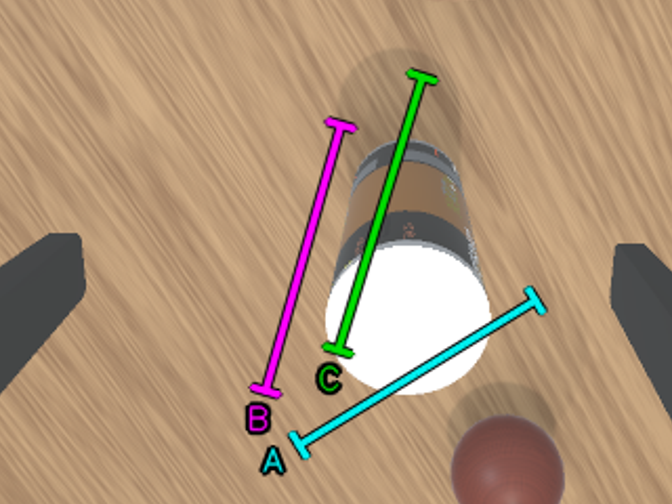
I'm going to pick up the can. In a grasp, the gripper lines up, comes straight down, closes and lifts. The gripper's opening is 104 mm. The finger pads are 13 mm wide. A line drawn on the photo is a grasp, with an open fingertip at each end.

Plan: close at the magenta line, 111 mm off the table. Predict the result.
The fingers miss it, and close on air.
